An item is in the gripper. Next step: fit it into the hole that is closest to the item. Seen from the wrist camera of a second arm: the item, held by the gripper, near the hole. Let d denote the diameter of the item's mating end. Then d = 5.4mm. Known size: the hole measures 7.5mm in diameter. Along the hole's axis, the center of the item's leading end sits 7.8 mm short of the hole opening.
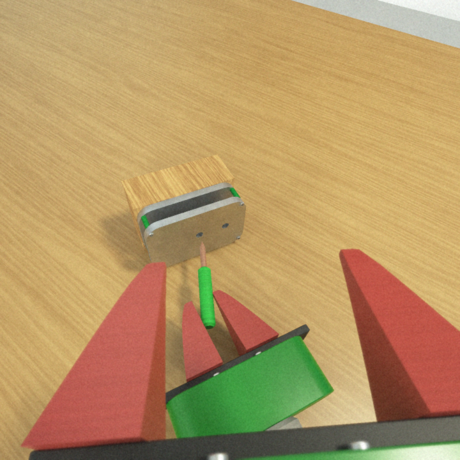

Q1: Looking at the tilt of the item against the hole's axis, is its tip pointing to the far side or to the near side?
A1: Far side

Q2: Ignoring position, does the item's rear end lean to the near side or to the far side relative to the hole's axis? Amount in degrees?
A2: Near side, 5°

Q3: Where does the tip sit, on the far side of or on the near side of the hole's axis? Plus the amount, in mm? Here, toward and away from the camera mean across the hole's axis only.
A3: Far side, 0.6 mm

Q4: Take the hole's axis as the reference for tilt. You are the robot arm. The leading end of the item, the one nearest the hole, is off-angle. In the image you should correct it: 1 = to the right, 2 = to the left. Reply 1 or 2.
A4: 2

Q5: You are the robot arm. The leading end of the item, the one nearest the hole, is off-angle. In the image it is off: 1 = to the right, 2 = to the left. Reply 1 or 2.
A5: 1

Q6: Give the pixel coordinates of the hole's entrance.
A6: [199, 234]

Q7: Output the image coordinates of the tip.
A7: [201, 241]

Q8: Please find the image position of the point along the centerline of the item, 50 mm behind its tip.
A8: [205, 286]

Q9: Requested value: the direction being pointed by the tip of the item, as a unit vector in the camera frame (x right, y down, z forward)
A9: [-0.11, -0.79, 0.60]

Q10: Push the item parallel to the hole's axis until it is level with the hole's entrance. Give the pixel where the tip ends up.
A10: [198, 235]

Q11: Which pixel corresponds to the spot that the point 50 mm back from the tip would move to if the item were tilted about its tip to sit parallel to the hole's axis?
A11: [224, 282]

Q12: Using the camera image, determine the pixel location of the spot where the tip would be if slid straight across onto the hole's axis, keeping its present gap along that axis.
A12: [202, 240]

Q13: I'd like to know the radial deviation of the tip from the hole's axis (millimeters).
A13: 1.2 mm
